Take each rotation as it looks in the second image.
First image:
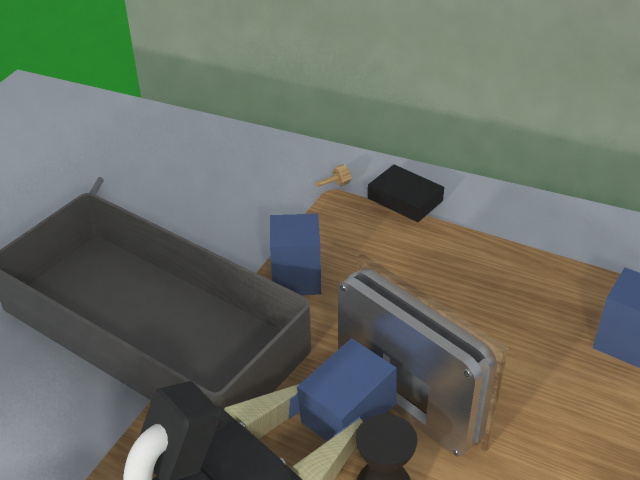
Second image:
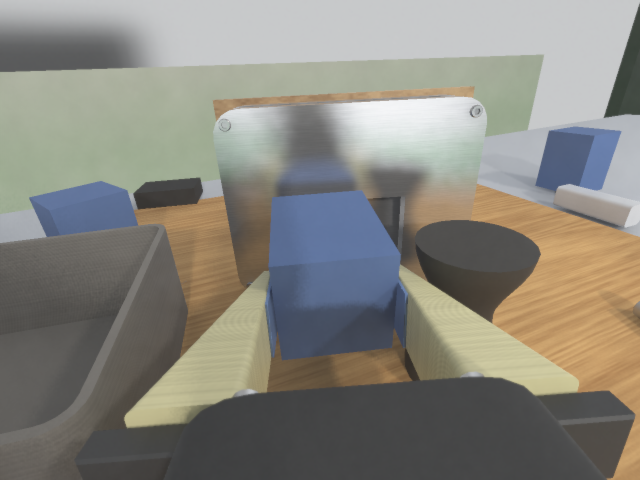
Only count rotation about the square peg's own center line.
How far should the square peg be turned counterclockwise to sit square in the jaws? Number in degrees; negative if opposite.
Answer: 0
